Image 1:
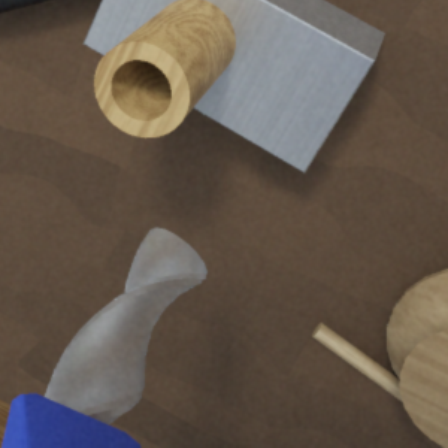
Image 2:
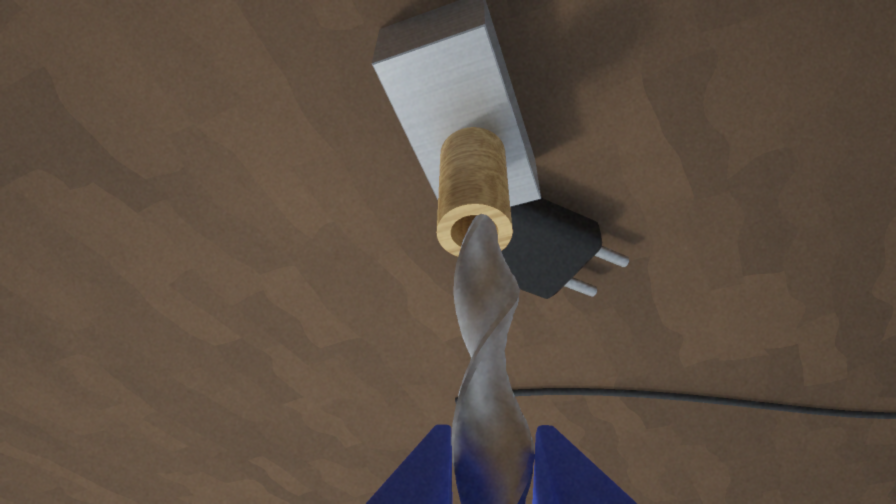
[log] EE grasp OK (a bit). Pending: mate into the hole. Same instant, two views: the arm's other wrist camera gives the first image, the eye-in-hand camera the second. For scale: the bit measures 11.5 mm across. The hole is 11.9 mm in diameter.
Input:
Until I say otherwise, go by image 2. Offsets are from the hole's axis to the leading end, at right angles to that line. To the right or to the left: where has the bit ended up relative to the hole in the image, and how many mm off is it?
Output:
To the right, 2.1 mm
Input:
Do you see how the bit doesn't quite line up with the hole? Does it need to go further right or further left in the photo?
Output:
It needs to go further left.
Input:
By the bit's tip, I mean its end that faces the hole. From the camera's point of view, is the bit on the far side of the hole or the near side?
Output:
The near side
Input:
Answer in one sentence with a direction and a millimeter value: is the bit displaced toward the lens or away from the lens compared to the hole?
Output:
It is displaced 22.7 mm toward the lens.
